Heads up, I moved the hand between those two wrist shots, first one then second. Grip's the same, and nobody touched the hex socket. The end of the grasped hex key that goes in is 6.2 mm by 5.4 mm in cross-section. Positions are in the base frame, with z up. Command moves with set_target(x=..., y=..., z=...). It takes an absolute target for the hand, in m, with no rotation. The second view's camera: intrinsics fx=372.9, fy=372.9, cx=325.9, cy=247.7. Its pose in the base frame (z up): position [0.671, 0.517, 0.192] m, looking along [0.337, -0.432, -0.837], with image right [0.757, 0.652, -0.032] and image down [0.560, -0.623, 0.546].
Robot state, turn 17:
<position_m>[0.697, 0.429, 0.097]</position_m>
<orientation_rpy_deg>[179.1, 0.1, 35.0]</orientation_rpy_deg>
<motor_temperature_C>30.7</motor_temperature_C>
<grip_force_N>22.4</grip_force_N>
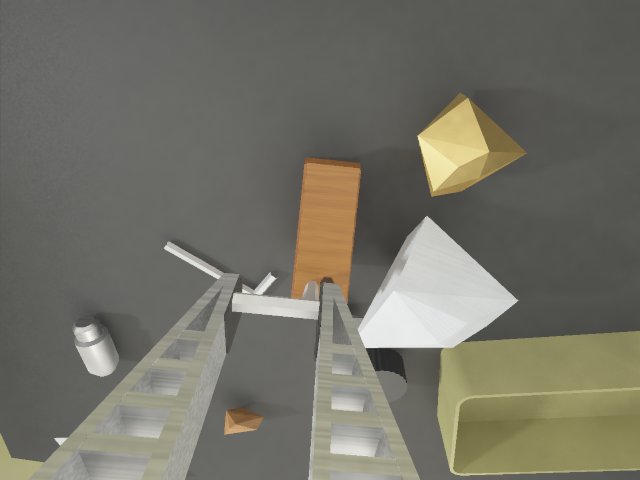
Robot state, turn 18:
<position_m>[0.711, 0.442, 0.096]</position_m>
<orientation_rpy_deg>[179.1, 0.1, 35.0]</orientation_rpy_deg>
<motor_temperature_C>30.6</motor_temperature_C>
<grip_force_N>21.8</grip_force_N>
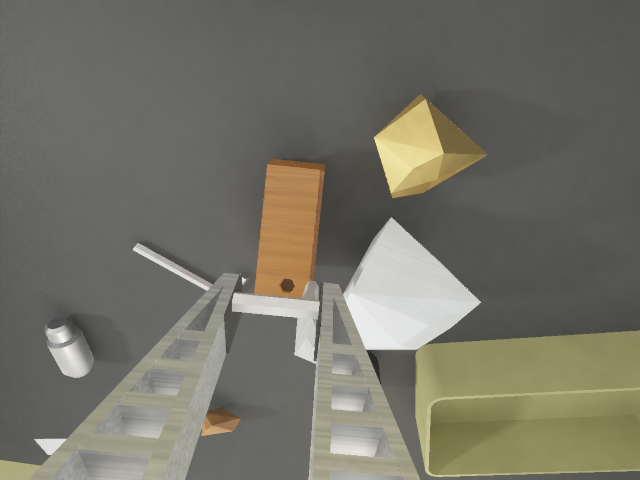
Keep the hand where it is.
set_target(x=0.711, y=0.442, z=0.096)
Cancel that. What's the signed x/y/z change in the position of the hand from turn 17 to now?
[0.014, 0.013, -0.001]
